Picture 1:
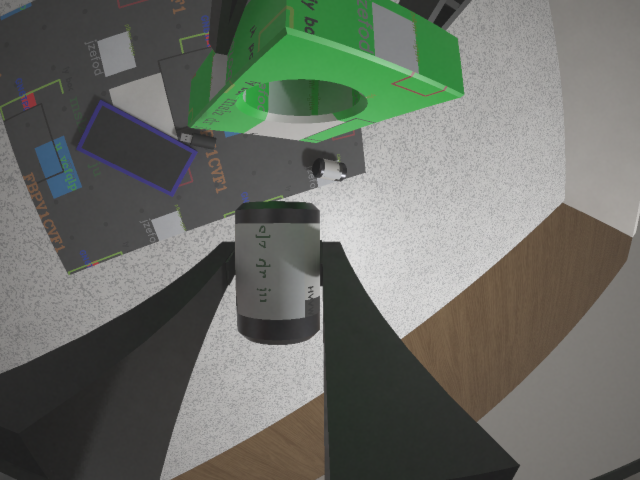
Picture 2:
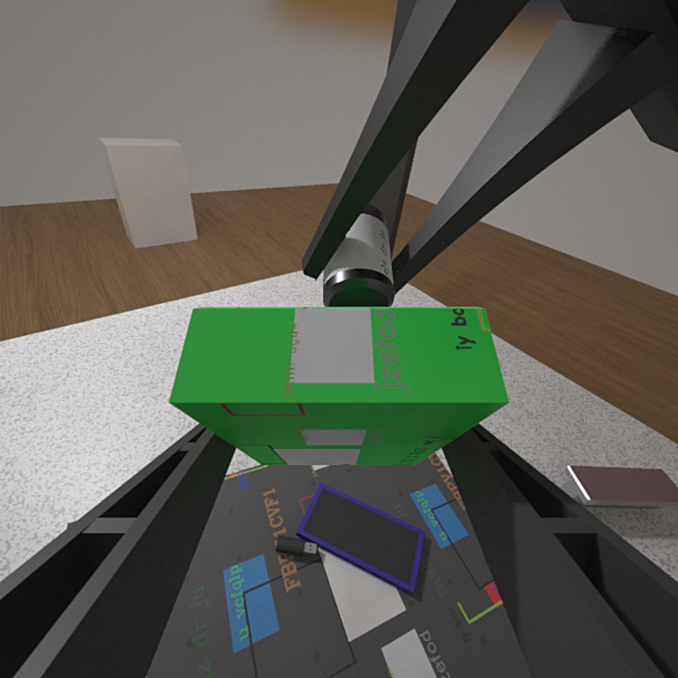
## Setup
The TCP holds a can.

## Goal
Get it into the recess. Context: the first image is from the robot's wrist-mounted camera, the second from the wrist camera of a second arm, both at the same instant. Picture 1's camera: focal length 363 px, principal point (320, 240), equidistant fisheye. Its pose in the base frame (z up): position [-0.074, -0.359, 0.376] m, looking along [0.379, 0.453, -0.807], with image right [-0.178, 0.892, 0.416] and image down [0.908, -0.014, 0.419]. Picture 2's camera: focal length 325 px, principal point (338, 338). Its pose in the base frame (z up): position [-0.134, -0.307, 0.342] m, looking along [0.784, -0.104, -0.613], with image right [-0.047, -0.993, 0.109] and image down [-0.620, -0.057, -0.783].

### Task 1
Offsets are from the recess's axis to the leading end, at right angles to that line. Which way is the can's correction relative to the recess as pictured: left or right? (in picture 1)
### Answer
Right

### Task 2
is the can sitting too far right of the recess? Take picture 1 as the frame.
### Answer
no

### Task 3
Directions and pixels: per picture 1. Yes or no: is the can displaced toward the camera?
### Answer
No
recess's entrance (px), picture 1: (301, 105)
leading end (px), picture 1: (277, 203)
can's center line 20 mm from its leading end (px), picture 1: (277, 274)
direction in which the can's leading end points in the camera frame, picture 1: [0.00, -1.00, -0.03]
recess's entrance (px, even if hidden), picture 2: (350, 374)
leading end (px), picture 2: (358, 305)
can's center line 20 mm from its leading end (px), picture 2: (356, 259)
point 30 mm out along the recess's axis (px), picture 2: (348, 286)
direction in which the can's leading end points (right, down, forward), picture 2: [0.00, 0.88, -0.48]
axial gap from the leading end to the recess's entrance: 27.5 mm
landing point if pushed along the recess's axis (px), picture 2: (361, 383)
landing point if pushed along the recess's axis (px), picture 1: (278, 110)

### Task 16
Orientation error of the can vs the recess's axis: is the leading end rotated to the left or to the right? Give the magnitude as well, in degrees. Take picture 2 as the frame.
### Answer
0°
